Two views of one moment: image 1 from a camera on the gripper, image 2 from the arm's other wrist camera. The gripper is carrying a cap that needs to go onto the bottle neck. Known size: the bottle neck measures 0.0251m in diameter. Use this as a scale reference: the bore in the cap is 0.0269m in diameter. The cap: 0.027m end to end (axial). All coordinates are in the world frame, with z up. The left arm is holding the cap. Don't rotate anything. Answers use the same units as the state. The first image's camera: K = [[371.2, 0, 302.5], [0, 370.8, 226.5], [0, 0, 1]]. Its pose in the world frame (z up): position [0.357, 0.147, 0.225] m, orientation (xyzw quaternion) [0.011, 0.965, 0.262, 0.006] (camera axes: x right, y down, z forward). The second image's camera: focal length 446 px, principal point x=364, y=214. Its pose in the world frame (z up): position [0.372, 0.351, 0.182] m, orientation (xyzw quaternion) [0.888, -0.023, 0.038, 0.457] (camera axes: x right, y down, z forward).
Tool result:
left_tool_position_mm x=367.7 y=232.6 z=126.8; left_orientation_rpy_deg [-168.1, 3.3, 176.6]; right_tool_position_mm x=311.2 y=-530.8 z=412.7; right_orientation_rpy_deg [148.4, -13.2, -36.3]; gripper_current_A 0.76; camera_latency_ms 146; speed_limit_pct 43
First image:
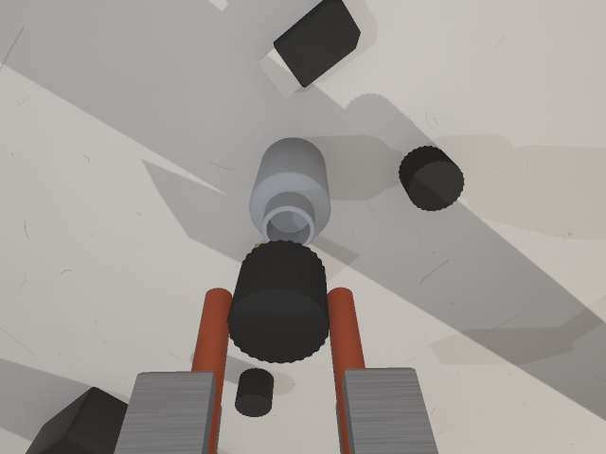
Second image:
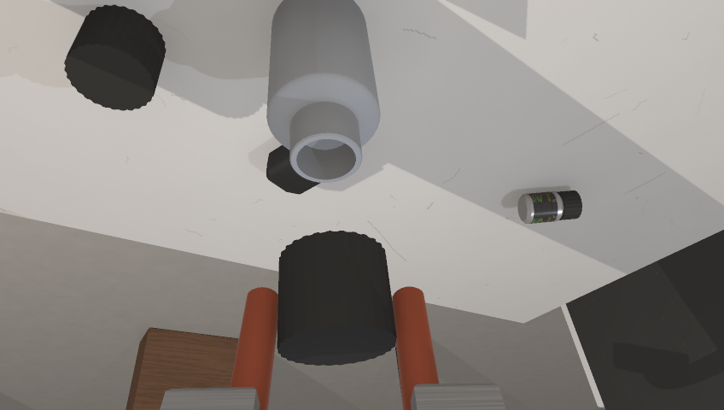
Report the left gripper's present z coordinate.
126.8
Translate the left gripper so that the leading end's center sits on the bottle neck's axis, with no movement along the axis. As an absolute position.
x=367.4 y=235.4 z=126.8
